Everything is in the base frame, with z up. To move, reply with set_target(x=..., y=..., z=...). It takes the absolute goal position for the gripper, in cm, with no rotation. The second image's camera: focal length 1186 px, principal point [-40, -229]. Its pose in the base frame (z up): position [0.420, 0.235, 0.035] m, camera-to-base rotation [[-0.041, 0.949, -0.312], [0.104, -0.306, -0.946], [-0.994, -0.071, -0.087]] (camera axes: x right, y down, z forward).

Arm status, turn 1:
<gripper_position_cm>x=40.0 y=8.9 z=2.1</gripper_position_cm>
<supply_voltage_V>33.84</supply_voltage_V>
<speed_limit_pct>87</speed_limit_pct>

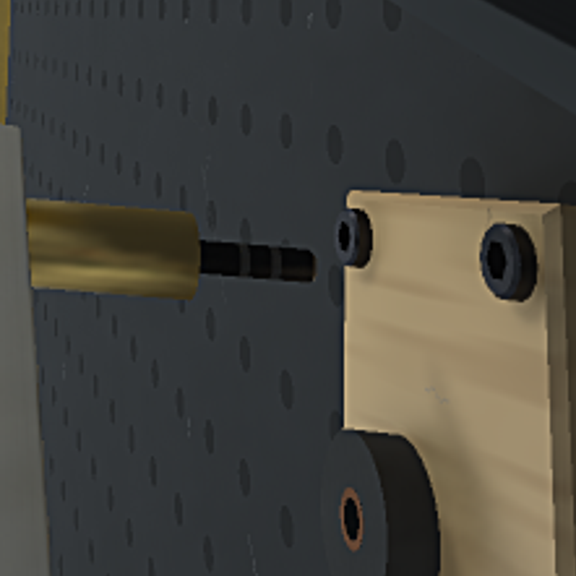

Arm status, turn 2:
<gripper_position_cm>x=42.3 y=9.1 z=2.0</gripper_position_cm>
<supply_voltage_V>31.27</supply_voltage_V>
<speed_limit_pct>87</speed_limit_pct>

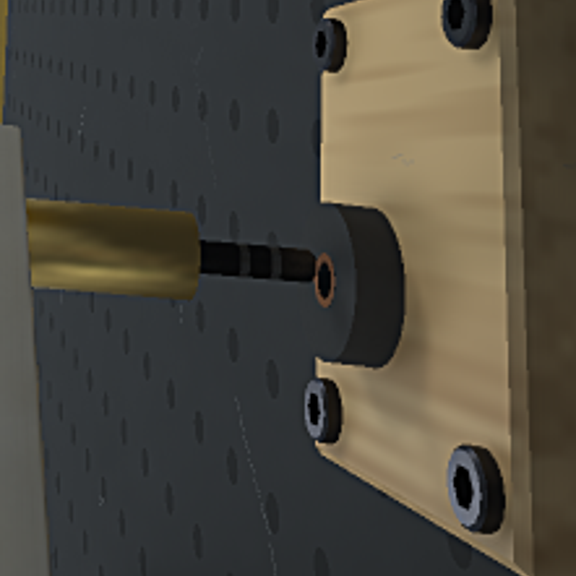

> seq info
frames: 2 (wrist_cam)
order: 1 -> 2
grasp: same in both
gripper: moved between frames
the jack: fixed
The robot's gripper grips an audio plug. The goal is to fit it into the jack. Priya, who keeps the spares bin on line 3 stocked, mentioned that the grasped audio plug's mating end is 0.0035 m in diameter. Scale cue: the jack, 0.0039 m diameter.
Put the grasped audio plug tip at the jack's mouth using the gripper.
set_target(x=42.4, y=9.1, z=1.9)

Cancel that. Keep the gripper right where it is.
set_target(x=42.3, y=9.1, z=2.0)

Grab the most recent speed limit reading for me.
87%
